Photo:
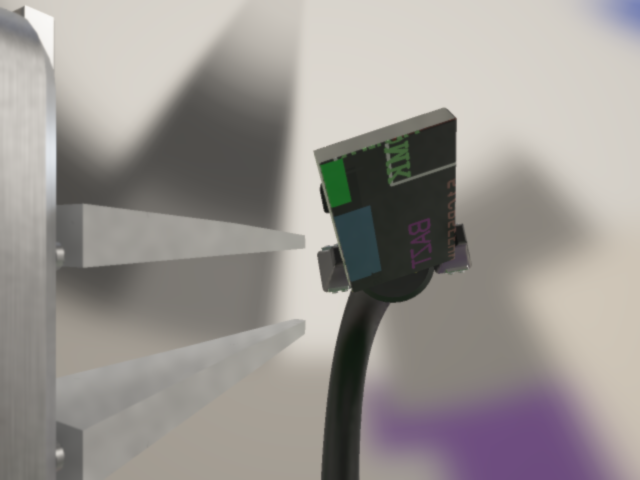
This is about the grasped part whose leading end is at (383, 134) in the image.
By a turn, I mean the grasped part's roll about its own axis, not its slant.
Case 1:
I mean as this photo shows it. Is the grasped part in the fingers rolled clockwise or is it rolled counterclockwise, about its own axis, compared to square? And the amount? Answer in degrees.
11 degrees counterclockwise

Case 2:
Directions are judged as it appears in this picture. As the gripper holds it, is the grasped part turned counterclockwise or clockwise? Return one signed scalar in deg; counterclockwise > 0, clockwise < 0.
+11
